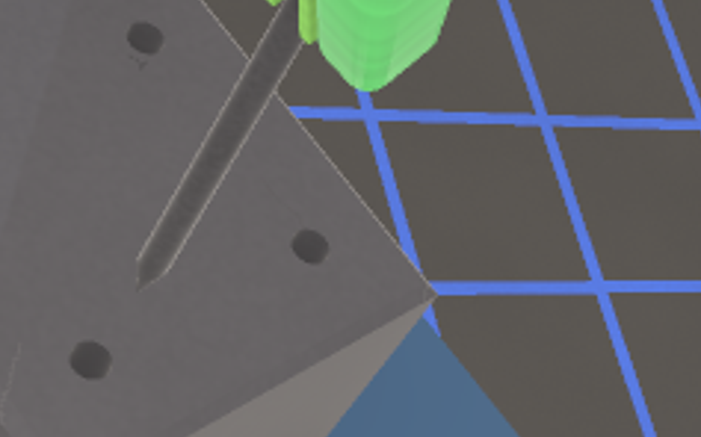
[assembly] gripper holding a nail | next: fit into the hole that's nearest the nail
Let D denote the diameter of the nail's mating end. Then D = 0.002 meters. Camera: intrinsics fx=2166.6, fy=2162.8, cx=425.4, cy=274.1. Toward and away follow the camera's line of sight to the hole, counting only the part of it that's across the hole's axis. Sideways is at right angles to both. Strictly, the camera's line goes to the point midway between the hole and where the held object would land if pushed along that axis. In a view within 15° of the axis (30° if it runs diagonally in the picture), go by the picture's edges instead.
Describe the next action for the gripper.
It's lined up and straight, so push it straight in.
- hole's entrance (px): (90, 360)
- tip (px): (138, 289)
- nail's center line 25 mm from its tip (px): (275, 52)
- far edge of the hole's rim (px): (100, 344)
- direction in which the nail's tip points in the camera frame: [-0.40, 0.52, 0.75]

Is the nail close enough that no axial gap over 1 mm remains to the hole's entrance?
no
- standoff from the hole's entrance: 9.2 mm
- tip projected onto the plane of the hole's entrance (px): (97, 360)
